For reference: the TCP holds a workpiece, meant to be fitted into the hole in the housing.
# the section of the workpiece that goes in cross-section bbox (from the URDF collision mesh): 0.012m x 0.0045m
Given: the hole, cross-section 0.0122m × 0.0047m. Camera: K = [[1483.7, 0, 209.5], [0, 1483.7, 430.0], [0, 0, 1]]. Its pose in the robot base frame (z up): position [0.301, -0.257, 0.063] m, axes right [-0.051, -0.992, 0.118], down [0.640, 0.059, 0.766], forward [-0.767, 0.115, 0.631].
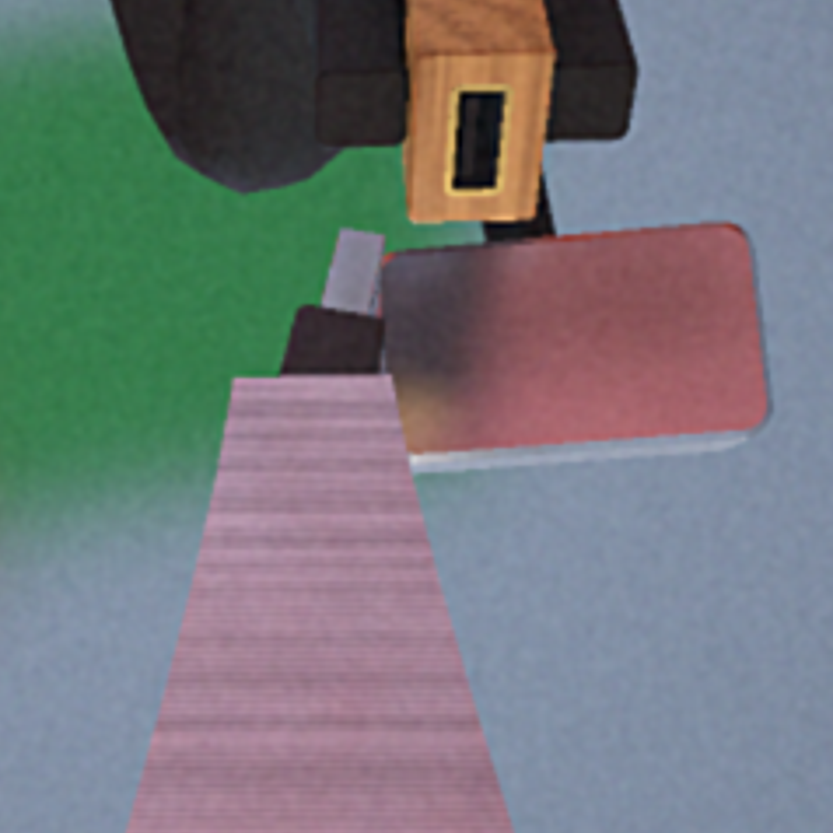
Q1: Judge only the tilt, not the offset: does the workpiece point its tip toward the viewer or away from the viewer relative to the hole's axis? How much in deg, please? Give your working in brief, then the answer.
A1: Tip at (358, 274)
10 mm back along its center line: (341, 345)
If it were straight, that would be at (362, 342)
The difference has a component of 2.6 px away from the viewer
At about 7.68 px/mm, that's 2.6 / 7.68 = 0.3 mm
Its tail end leans asin(0.3 / 10) = 2° that way, so its tip points toward the viewer
So: Toward, 2 degrees
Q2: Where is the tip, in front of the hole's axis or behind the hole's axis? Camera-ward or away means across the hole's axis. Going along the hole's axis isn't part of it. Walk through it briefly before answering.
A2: Tip at (358, 274), hole at (477, 141)
Gap along the axis ≈ 13.0 mm
Pushed straight in, it lands at (354, 194)
Its miss has a component of 38.0 px away from the viewer
Scale that way ≈ 7.8 px/mm
Offset = 38.0 / 7.8 = 4.9 mm
So: Behind
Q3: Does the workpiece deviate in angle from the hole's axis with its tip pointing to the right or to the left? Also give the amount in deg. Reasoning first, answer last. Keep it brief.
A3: Tip at (358, 274)
10 mm back along its center line: (341, 345)
If it were straight, that would be at (362, 342)
The difference has a component of 21.4 px to the left
At about 10.49 px/mm, that's 21.4 / 10.49 = 2.0 mm
Its tail end leans asin(2.0 / 10) = 12° that way, so its tip points to the right
So: Right, 12 degrees
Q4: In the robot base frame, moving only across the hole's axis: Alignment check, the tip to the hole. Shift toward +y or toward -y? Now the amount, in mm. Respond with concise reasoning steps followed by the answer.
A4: Move to the right ≈ 13.1 mm, along [0.01, -1.00, -0.05]
Move away from the viewer ≈ -4.9 mm, along [-0.11, -0.05, 0.99]
y: 13.1 × -1.0 + -4.9 × -0.05 = -12.9 mm
So: -y, 12.9 mm
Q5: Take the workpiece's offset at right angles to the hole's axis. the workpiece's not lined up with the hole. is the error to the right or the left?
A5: to the left
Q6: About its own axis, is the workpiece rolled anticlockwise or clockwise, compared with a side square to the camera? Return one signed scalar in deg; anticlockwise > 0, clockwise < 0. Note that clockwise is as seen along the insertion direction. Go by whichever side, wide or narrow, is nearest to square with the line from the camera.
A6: +6
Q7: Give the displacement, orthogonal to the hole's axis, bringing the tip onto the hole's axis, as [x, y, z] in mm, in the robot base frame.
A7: [0.6, -12.9, -5.5]
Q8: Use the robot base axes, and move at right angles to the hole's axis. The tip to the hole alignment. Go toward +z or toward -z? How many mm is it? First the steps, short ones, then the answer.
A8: Move to the right ≈ 13.1 mm, along [0.01, -1.00, -0.05]
Move away from the viewer ≈ -4.9 mm, along [-0.11, -0.05, 0.99]
z: 13.1 × -0.05 + -4.9 × 0.99 = -5.5 mm
So: -z, 5.5 mm
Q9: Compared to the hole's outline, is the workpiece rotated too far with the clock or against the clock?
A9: with
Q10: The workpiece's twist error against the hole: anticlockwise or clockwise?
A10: The twist error is clockwise.
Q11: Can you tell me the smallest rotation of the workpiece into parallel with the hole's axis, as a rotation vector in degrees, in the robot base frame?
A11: [1, 3, -12]
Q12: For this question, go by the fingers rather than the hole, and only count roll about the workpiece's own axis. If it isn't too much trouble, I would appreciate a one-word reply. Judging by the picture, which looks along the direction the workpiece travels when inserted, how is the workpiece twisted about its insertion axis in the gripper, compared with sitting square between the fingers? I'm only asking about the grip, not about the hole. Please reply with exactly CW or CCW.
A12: CW
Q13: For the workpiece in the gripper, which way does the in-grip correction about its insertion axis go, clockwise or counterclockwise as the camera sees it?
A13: counterclockwise
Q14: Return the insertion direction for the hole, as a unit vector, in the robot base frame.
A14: [-0.99, 0.00, -0.11]
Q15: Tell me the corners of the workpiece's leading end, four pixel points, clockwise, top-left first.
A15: (340, 226), (386, 233), (375, 319), (332, 312)
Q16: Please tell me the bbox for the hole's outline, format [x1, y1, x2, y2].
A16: [451, 89, 506, 190]
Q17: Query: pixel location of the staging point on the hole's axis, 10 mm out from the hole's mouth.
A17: (486, 201)
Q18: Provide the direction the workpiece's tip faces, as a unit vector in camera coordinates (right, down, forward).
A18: [0.23, -0.75, 0.62]
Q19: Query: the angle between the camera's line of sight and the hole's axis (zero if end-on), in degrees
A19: 36 degrees
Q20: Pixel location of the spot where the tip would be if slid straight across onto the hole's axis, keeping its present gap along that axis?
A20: (489, 220)
